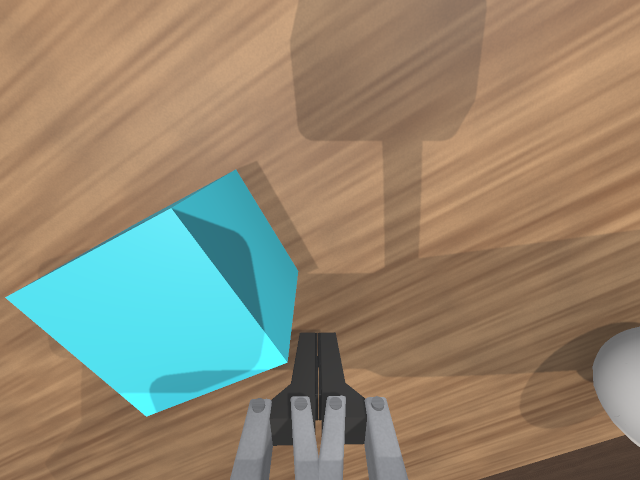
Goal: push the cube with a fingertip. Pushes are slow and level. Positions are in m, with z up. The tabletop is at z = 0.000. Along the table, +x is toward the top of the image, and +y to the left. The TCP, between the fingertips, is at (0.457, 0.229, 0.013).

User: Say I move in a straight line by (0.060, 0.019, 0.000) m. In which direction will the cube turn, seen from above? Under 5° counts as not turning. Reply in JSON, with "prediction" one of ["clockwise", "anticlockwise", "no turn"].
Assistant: {"prediction": "anticlockwise"}
